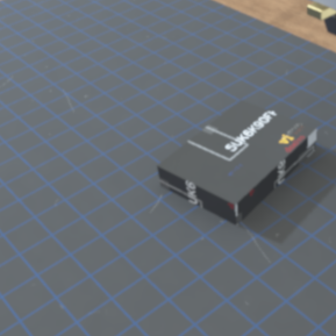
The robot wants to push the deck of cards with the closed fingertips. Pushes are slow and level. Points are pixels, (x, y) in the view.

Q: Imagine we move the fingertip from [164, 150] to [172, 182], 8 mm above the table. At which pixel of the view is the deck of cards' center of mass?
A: [238, 157]

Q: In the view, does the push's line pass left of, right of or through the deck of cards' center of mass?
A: Left of it

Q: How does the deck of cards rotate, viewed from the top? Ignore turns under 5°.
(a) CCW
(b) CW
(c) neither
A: a
